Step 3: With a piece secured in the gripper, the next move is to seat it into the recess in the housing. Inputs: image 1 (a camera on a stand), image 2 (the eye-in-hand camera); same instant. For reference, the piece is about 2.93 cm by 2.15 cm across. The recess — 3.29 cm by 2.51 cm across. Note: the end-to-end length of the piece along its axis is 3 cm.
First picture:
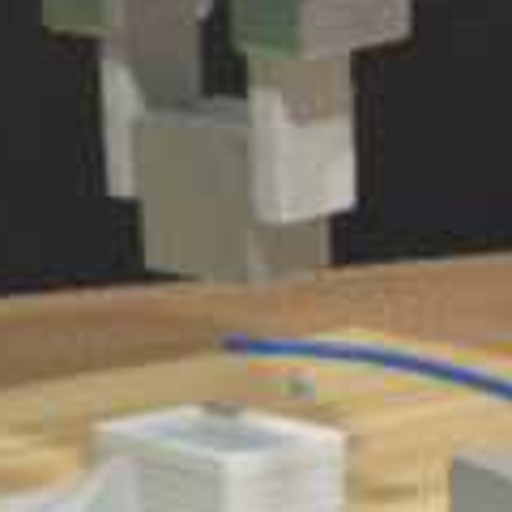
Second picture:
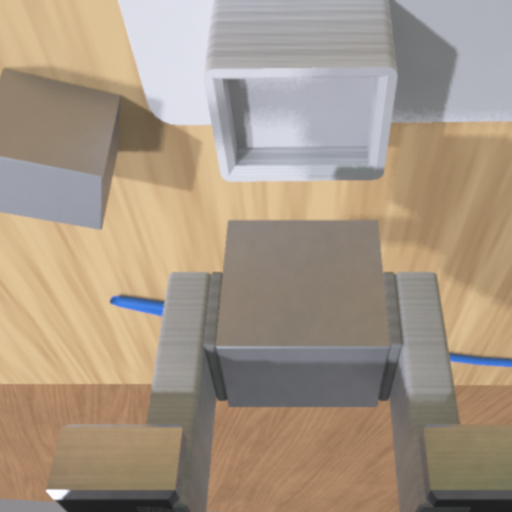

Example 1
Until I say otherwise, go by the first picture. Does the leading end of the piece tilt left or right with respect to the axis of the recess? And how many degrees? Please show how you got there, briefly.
Leading end at (237, 266)
20 mm back along its center line: (231, 164)
If it were straight, that would be at (238, 163)
The difference has a component of 6.7 px left
At about 5.21 px/mm, that's 6.7 / 5.21 = 1.3 mm
Its back end leans asin(1.3 / 20) = 4° that way, so its leading end points right
Answer: Right, 4°
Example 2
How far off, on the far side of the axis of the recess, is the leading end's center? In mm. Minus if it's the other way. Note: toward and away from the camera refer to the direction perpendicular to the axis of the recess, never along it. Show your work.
The first picture: leading end at (237, 266), recess at (218, 429)
The second picture: leading end at (302, 255), recess at (301, 130)
Let g be the gap along the axis, d the offset away from the first picture's camera, and s the offset to the right in the first picture
s ≈ 3.5 mm
In the first picture it looks 31.5 mm out along the axis: 0.98 g + 0.22 d = 31.5
In the second picture it looks 0.4 mm across the axis (right is positive): 0.73 d - 0.69 s = 0.4
Solving: g = 31.3 mm, d = 3.9 mm
Answer: 3.9
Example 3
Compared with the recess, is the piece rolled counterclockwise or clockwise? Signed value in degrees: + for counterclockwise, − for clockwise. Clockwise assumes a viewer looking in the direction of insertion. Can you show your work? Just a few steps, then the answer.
Across its leading end, its midline runs from (196, 277) to (276, 255)
Matched to the recess, that would run from (197, 277) to (276, 255)
So it's rolled about 1° clockwise
Answer: -1
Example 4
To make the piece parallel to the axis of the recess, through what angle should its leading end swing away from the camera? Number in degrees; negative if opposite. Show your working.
If it were straight, the piece would be seen about 80° from end-on
It's seen about 77° from end-on
Its back end leans 80 - 77 = 3° towards the camera, so its leading end points away from the camera
Answer: -3
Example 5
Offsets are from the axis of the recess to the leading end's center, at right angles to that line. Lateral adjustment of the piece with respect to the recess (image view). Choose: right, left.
Left
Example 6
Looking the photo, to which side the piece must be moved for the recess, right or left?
Left
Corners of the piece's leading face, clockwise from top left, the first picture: (145, 267), (225, 245), (330, 264), (249, 288)
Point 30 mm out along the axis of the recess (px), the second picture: (301, 234)
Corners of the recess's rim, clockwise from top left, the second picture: (222, 84), (378, 82), (369, 169), (235, 170)
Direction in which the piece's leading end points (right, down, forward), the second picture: [0.00, -0.82, 0.57]
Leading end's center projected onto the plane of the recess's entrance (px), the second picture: (302, 147)
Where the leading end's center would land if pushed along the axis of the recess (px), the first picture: (236, 425)
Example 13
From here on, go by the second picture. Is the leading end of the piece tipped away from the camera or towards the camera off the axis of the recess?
Away
